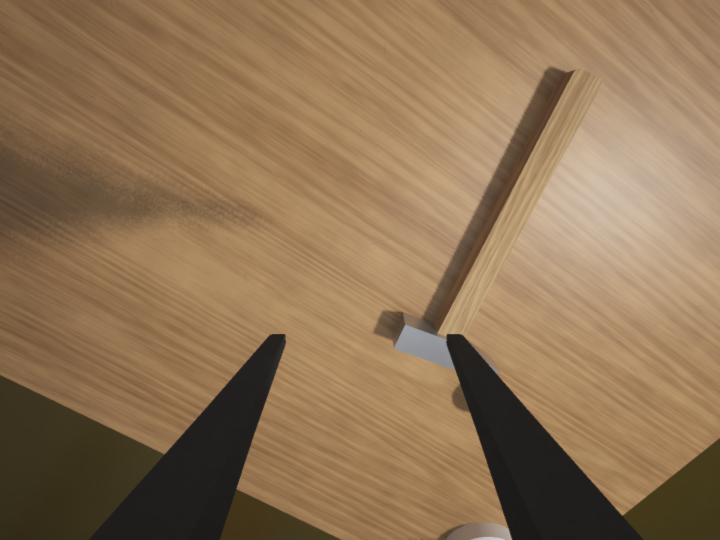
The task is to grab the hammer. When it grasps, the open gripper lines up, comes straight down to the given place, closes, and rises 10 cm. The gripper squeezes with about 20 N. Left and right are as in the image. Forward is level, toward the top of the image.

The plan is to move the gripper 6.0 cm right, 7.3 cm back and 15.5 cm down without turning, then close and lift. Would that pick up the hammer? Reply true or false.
true

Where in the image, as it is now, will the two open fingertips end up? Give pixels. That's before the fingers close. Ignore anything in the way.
(390, 323) and (473, 323)

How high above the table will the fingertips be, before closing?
0.7 cm

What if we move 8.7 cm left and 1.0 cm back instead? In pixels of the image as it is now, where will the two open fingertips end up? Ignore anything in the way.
(104, 355) and (260, 355)

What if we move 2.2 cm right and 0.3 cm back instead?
(333, 343) and (494, 343)

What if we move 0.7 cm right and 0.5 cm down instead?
(303, 333) and (460, 333)

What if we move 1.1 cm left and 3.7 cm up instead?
(236, 388) and (436, 388)
